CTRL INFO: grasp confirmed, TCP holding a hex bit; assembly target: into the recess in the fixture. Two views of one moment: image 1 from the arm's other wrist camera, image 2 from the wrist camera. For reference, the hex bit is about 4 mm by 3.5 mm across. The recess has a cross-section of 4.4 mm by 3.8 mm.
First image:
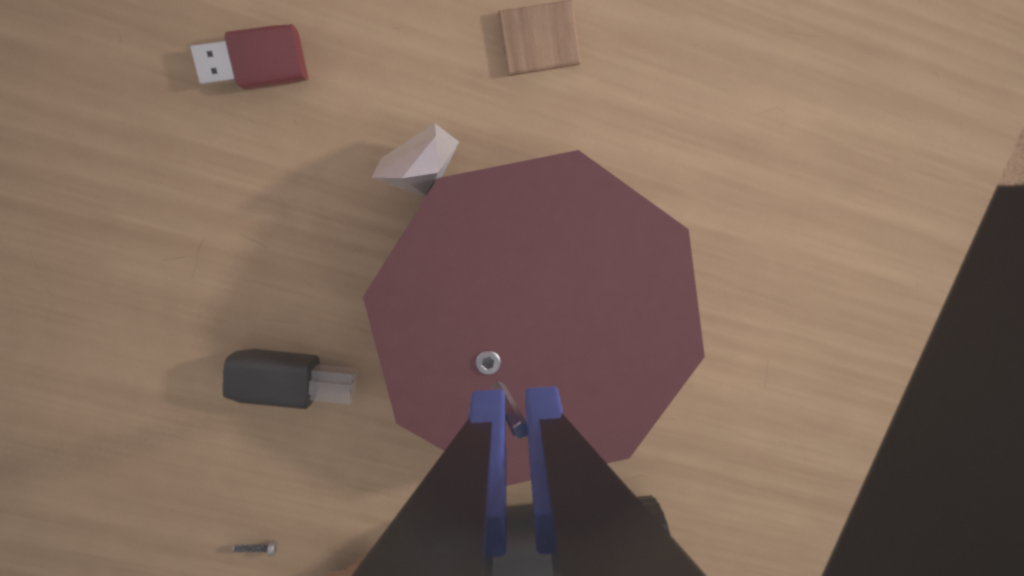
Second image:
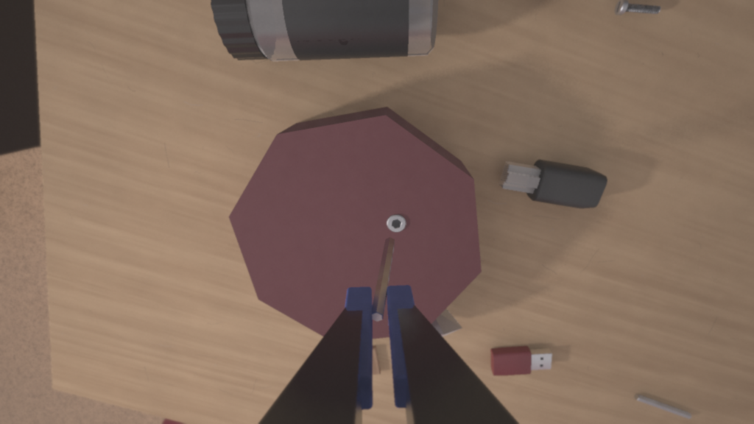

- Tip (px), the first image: [498, 387]
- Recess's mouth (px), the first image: [488, 363]
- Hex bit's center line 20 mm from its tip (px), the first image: [508, 406]
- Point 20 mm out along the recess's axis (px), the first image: [489, 386]
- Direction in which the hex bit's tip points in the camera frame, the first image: [-0.15, -0.04, 0.99]
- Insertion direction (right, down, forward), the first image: [-0.07, -0.18, 0.98]
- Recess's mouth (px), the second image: [396, 224]
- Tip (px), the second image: [390, 241]
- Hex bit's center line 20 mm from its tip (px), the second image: [384, 275]
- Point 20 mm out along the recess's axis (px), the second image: [396, 245]
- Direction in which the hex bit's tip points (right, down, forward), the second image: [0.13, -0.50, 0.86]
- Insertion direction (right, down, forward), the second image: [0.05, -0.38, 0.92]
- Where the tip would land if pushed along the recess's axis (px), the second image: [390, 221]
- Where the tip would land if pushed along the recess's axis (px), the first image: [495, 365]

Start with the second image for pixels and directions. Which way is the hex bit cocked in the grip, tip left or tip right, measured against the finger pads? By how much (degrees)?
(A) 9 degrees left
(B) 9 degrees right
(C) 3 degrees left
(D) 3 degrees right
B

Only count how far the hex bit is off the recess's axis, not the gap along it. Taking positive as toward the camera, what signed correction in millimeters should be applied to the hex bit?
-1 mm

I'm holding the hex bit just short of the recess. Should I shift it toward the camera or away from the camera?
I should shift it away from the camera.

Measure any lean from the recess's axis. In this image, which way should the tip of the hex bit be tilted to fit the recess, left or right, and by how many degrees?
Left, 5 degrees

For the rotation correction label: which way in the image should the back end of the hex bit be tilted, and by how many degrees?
Right, 5°

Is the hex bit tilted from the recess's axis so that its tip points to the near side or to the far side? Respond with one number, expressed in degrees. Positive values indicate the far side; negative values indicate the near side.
-8

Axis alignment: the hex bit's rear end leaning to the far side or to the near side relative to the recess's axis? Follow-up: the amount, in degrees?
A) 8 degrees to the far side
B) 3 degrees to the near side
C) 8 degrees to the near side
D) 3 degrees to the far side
A
